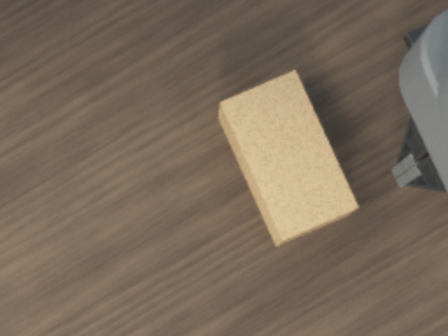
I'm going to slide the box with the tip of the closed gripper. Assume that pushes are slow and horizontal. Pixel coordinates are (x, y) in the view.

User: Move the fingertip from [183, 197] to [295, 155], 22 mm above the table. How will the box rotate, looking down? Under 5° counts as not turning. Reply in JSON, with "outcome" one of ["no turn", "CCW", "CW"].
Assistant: {"outcome": "no turn"}
